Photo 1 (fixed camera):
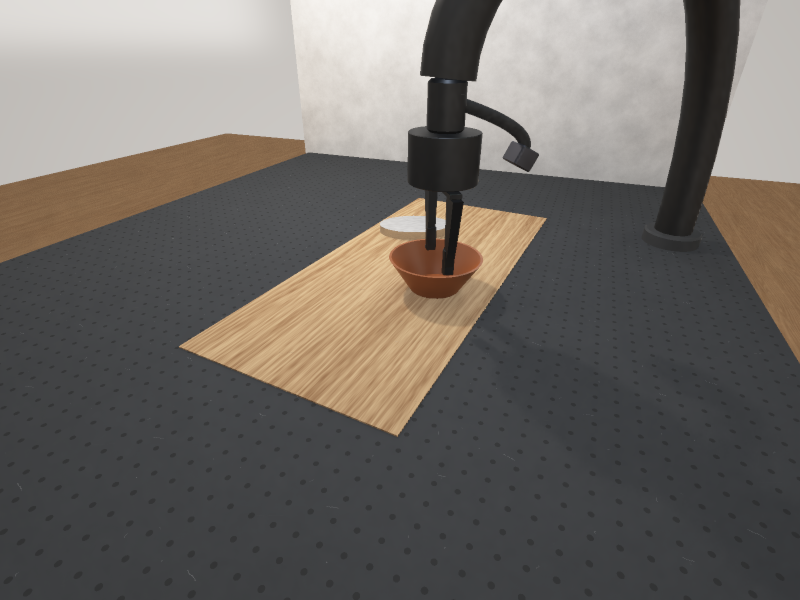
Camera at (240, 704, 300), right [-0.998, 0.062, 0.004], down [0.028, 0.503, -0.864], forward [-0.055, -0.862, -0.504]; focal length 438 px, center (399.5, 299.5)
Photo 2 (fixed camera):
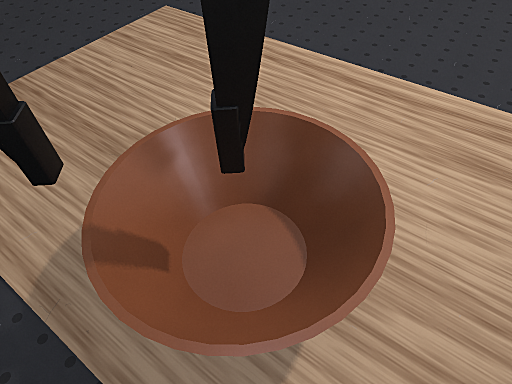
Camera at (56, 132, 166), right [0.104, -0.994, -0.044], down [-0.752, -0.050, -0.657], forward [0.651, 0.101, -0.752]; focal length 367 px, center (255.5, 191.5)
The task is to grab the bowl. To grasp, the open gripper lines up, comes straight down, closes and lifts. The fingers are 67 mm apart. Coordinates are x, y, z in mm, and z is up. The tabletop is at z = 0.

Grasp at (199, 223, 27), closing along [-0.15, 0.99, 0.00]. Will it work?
No
